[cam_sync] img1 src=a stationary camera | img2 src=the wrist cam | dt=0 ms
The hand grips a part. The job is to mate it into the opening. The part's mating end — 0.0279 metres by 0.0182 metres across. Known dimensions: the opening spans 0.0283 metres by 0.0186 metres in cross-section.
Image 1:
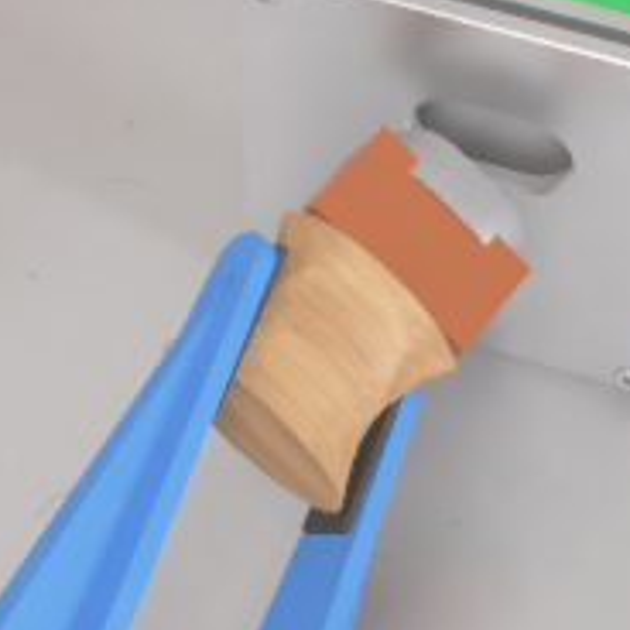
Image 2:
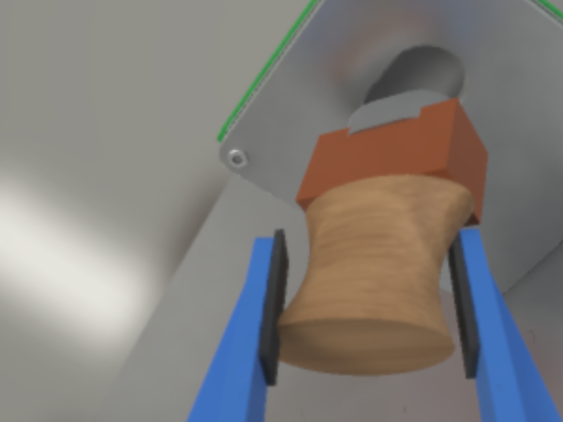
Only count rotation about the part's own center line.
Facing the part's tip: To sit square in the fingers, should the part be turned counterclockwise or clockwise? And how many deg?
27.0 degrees counterclockwise

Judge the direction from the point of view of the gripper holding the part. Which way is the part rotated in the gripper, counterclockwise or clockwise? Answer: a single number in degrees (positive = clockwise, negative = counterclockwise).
-27.0
